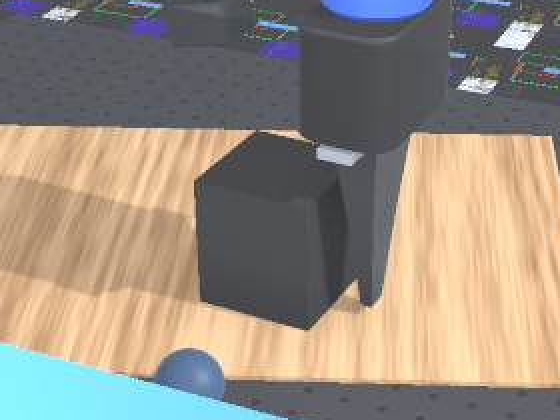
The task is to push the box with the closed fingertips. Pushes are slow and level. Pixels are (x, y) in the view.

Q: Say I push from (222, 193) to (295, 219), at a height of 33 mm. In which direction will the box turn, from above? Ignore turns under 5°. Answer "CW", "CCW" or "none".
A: CW
